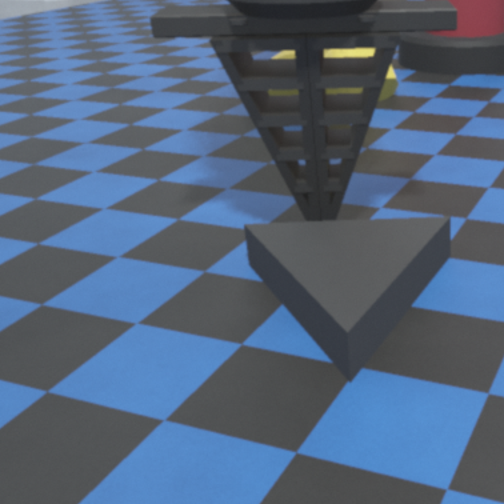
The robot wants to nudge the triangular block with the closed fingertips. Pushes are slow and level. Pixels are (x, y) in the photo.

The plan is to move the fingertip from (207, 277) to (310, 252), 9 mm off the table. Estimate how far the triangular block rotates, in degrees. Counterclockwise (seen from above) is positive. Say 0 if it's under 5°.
-28
